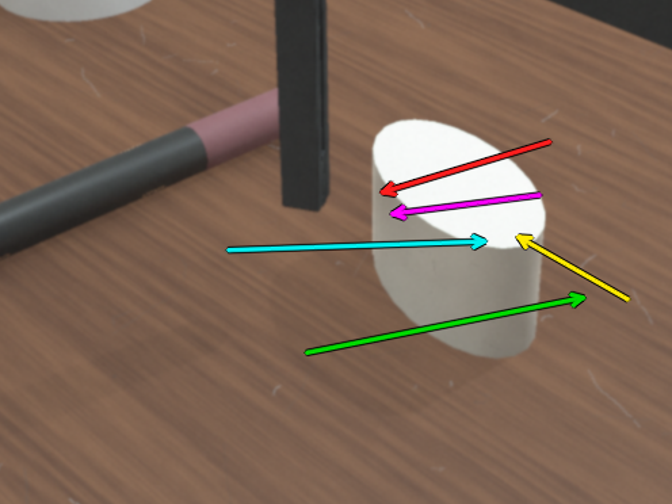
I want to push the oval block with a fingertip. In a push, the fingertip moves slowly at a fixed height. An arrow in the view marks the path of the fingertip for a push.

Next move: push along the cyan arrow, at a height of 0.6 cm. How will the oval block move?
It slides, and turns clockwise by about 45° (seen from above).
